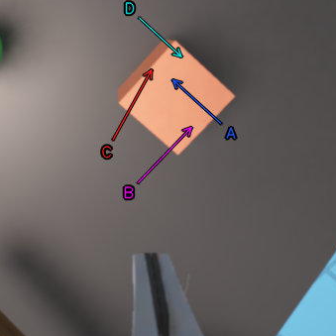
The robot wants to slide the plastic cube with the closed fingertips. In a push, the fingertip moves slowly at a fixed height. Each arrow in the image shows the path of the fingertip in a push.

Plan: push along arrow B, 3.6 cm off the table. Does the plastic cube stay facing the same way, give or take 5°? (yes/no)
no
